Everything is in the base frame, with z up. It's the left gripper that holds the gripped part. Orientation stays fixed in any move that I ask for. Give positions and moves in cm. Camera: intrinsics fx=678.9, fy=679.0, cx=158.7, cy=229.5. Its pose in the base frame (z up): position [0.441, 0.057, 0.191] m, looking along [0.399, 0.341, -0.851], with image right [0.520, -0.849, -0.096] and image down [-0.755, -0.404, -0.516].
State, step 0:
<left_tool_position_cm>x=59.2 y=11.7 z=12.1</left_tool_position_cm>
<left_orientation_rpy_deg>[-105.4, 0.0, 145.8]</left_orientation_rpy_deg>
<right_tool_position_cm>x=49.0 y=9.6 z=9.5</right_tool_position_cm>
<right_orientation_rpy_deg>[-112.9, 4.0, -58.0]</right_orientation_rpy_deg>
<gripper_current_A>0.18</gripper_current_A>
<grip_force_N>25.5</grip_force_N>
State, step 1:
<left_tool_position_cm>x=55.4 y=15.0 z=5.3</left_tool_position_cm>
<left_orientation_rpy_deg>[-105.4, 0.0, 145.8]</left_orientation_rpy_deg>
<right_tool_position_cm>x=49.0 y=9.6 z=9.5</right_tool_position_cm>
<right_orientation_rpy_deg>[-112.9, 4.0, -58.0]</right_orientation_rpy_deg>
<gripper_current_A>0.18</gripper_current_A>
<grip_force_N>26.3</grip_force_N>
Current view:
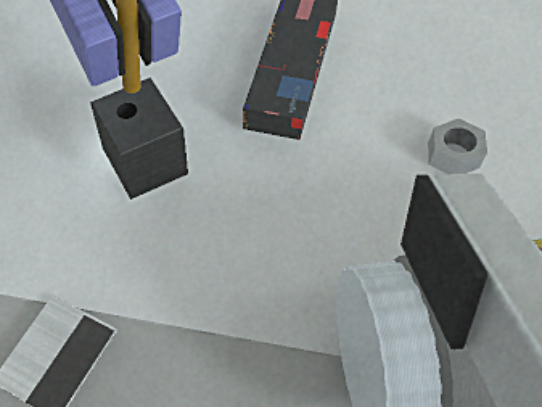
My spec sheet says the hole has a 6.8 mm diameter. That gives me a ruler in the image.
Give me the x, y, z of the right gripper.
x=49.0 y=9.6 z=9.5

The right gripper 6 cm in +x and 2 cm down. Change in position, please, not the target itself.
x=6.0 y=0.0 z=-2.0

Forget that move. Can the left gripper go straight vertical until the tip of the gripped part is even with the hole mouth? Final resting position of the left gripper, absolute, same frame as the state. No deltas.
x=55.4 y=15.0 z=4.4

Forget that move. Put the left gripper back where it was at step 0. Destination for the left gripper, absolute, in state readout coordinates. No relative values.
x=59.2 y=11.7 z=12.1

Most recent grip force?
26.3 N
